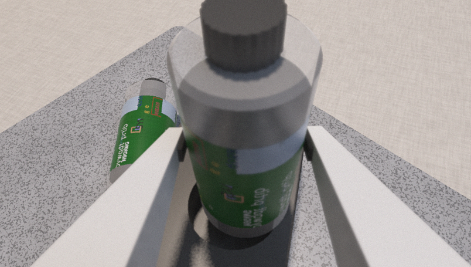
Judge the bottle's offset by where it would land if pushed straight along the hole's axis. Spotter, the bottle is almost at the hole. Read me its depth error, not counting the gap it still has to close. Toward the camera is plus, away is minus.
-3.5 mm
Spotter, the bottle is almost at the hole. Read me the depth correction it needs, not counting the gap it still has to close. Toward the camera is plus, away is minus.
+3.5 mm
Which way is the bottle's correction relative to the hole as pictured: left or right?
Left
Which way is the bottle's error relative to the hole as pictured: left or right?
Right
